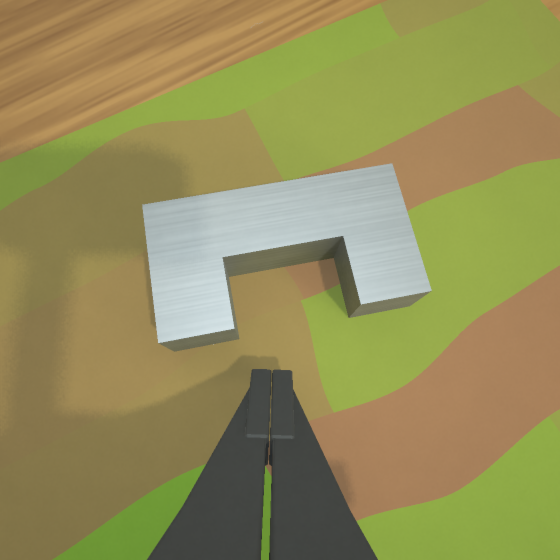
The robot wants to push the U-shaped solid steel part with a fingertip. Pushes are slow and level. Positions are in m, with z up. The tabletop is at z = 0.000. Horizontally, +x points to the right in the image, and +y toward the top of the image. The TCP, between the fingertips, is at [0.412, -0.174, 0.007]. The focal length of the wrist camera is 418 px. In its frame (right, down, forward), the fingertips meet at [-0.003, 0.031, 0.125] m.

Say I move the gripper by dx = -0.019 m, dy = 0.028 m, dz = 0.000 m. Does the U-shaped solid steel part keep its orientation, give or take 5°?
No.

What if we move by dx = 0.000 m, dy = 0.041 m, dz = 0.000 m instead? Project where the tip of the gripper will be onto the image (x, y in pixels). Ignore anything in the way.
[272, 252]
